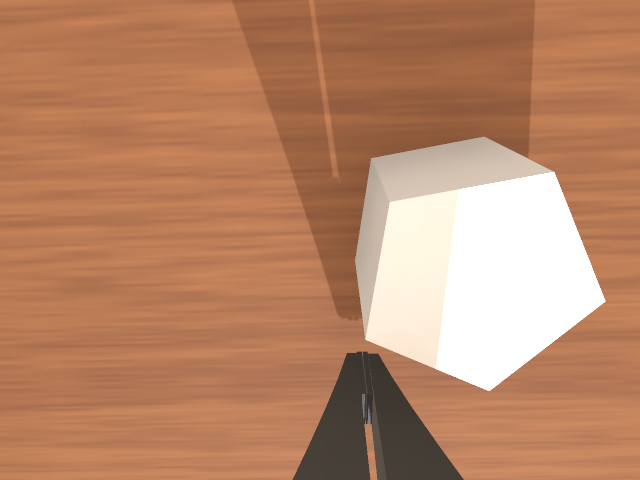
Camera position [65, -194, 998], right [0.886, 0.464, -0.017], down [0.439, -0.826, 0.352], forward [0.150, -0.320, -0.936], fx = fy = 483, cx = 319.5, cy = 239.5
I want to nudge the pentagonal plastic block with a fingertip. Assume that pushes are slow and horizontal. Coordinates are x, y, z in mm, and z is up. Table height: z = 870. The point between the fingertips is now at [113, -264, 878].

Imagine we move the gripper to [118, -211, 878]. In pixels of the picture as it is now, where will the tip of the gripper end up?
[478, 222]

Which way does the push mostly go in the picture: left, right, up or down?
up

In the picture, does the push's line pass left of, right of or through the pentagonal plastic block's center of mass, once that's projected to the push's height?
Right of it

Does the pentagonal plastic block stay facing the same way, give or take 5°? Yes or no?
No
